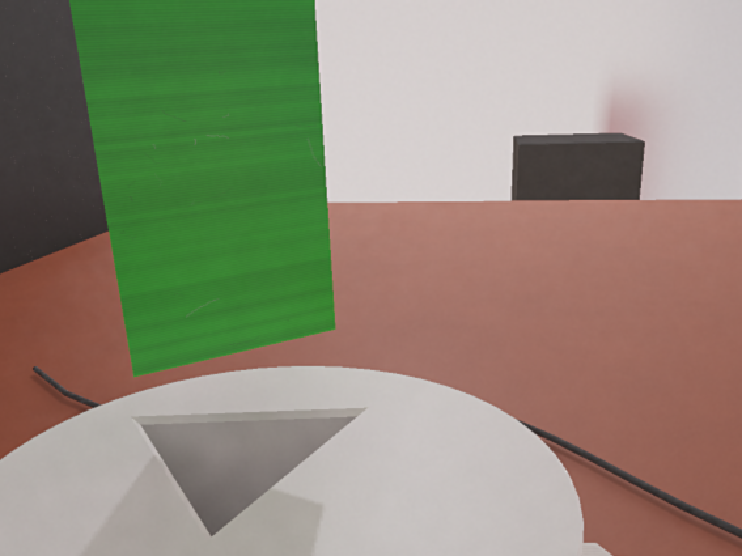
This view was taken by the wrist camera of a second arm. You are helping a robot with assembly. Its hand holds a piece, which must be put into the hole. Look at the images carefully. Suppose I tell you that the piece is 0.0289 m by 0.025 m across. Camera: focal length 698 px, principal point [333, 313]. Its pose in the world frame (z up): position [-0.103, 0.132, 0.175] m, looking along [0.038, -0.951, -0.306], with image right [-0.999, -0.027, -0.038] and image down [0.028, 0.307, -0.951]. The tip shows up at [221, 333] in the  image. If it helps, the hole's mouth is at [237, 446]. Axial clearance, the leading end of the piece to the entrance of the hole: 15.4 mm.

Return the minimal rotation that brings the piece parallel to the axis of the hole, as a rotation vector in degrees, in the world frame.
[2, 0, 0]

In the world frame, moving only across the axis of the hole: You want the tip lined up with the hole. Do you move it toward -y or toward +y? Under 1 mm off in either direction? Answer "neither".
+y

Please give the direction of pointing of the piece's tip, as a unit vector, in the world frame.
[-0.02, -0.03, -1.00]
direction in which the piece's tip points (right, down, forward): [0.06, 0.94, 0.34]
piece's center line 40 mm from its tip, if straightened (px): [189, 39]
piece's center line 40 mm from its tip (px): [185, 39]
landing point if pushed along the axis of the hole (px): [232, 428]

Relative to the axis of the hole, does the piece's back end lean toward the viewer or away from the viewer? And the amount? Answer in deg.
toward, 2°

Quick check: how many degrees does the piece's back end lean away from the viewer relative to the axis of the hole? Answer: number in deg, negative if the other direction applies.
-2

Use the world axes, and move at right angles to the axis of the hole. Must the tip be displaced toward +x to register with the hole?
no

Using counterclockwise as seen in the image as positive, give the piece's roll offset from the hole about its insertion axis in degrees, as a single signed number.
-32

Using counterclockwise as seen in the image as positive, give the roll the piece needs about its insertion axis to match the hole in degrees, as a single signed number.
32

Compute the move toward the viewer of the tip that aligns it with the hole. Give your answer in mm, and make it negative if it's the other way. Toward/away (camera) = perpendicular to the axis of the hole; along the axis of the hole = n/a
+5.8
